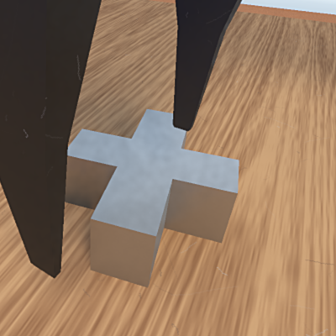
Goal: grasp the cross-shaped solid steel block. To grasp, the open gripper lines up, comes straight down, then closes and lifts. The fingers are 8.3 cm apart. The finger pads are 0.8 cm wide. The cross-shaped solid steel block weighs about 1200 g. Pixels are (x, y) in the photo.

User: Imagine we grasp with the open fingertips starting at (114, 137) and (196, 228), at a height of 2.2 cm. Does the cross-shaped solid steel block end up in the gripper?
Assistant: Yes
